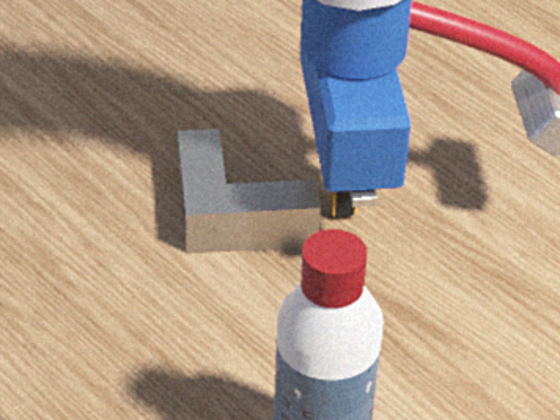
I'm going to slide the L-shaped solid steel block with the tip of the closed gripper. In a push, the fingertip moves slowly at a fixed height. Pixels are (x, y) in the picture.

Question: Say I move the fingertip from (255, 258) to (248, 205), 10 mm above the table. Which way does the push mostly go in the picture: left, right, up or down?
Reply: up

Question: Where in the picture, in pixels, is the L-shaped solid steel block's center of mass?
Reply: (231, 200)

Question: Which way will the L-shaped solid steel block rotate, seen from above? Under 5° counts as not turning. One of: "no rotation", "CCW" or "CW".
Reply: CCW
